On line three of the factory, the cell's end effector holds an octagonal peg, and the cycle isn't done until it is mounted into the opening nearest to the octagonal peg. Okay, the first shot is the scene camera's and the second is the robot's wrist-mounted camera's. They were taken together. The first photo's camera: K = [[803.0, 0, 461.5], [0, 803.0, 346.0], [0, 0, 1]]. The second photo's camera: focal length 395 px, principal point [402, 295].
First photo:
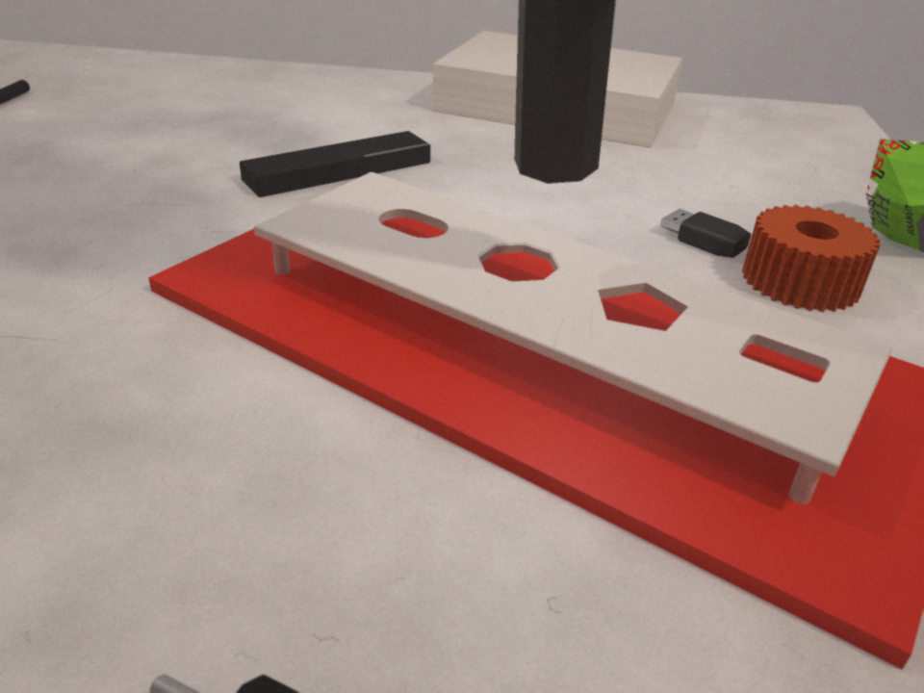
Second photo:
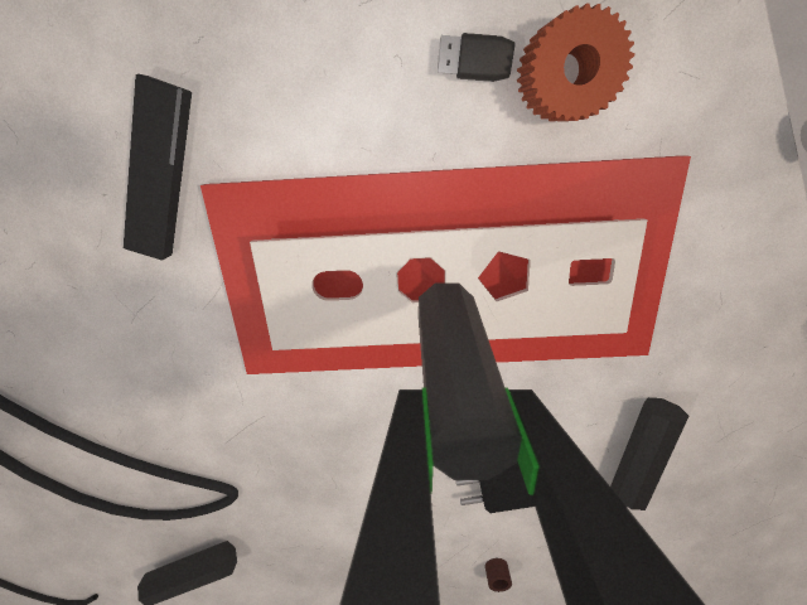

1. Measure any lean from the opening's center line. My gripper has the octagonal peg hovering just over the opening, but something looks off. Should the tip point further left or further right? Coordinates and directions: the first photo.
Further left.
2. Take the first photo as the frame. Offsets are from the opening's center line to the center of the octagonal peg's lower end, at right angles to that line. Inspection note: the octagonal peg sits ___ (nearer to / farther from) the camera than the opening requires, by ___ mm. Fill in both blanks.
Nearer to, 3.1 mm
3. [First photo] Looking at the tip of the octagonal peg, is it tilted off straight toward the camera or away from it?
Away
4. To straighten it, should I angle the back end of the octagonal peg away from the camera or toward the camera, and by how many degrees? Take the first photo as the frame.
Away from the camera, 5 degrees
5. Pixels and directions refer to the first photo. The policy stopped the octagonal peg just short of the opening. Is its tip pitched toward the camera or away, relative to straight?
Its tip is pitched away from the camera.
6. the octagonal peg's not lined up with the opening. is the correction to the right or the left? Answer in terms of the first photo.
to the left
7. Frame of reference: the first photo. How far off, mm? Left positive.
-8.0 mm
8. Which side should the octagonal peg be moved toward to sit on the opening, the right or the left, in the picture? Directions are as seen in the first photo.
left
